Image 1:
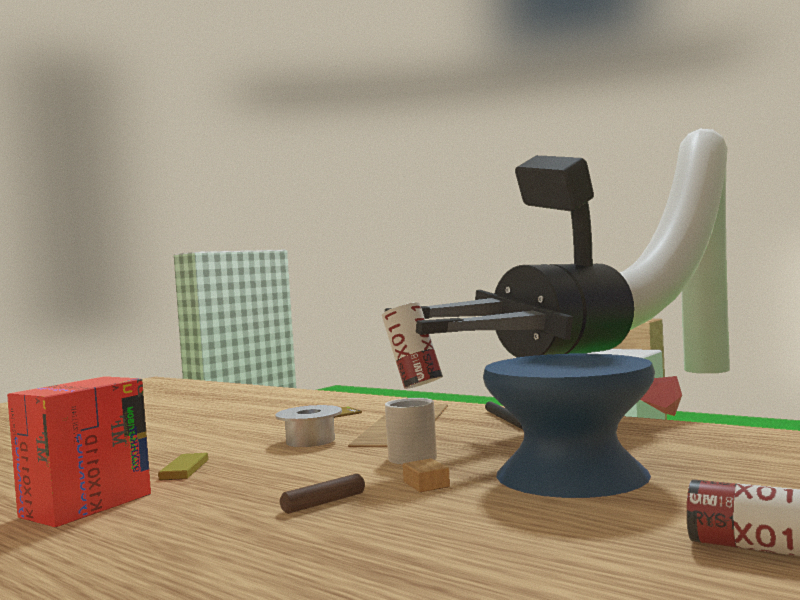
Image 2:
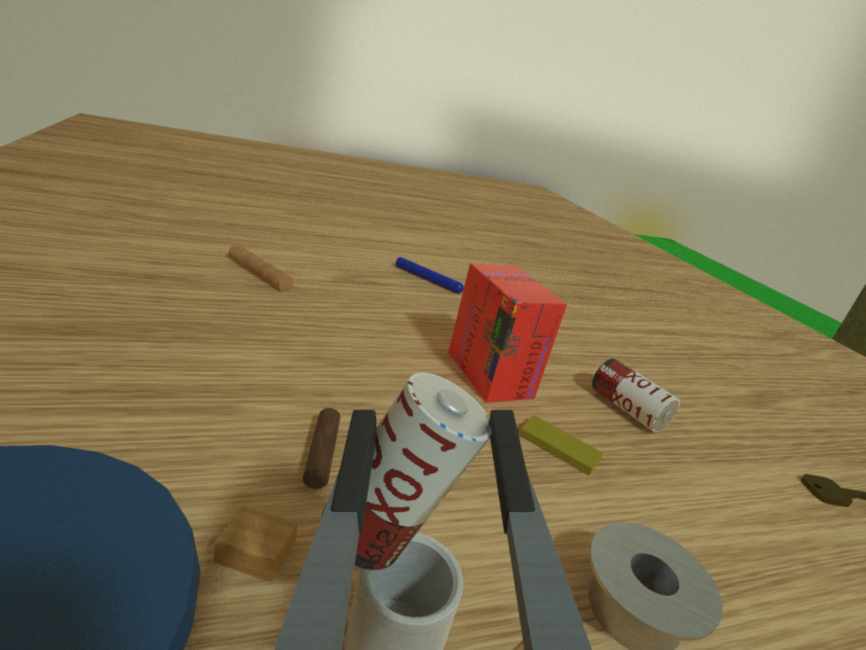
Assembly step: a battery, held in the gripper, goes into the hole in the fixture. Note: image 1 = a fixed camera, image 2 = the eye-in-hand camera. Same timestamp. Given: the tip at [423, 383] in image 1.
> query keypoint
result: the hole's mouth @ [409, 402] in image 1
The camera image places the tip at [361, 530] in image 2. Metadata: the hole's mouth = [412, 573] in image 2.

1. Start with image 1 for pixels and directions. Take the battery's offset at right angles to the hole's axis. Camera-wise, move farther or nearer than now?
Farther
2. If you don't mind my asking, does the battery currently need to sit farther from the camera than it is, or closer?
farther
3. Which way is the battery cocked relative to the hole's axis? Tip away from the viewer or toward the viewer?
toward
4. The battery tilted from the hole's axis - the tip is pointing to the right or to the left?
right
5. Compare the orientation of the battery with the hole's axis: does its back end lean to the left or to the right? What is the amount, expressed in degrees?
left, 14°
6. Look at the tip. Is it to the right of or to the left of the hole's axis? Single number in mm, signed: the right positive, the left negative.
10.0
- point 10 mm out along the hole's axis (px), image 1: [408, 387]
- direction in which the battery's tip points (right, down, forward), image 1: [0.29, 0.93, -0.21]
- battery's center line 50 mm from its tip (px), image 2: [451, 404]
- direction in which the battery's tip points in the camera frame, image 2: [-0.52, 0.79, 0.32]
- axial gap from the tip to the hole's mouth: 14.6 mm
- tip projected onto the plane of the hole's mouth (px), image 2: [354, 564]
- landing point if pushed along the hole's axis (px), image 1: [425, 405]
